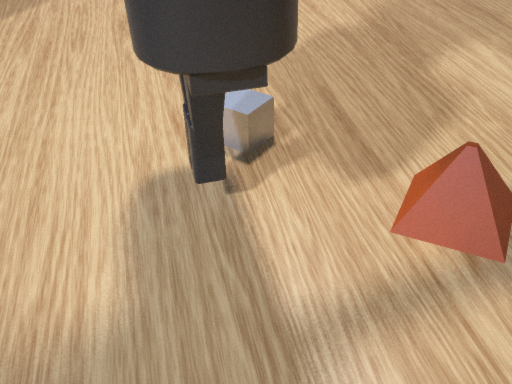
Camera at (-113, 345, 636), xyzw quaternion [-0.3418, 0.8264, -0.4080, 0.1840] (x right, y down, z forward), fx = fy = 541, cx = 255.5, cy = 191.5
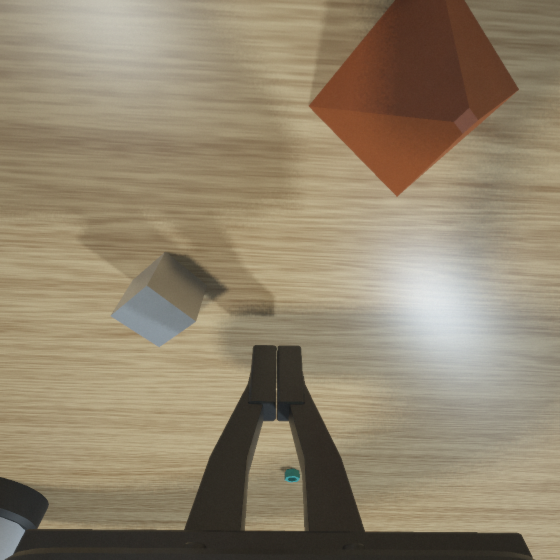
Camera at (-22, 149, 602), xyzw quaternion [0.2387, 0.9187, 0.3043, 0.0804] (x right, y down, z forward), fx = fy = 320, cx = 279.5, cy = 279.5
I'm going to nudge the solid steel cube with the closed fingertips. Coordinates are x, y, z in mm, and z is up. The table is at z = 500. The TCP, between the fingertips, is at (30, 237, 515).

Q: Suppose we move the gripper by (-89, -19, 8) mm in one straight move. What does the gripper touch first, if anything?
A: Nothing

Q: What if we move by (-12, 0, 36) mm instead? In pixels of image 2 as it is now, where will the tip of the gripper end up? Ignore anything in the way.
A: (310, 432)

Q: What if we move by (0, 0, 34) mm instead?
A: (276, 437)
